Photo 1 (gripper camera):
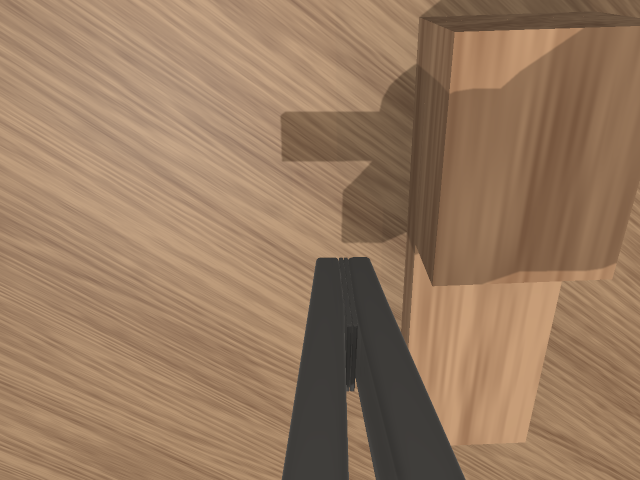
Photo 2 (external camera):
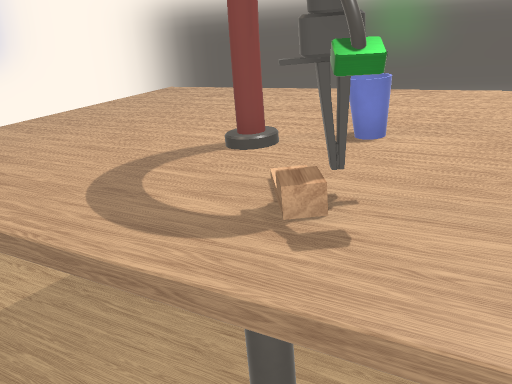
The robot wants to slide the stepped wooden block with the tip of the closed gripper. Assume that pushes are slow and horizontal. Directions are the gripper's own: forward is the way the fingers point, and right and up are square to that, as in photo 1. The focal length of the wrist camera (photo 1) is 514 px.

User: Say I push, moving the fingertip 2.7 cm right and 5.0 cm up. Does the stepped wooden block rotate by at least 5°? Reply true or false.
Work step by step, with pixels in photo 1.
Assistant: The push goes from (342, 287) to (465, 103).
In photo 1, it goes mostly up.
The center of mass is at (496, 227). Projected to the push's height, it's at (518, 257).
The push's line passes left of the center of mass.
Pushing up, left of the center of mass, turns it clockwise.
Answer: true

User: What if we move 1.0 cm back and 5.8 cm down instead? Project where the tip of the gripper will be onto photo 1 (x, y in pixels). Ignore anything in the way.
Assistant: (339, 463)
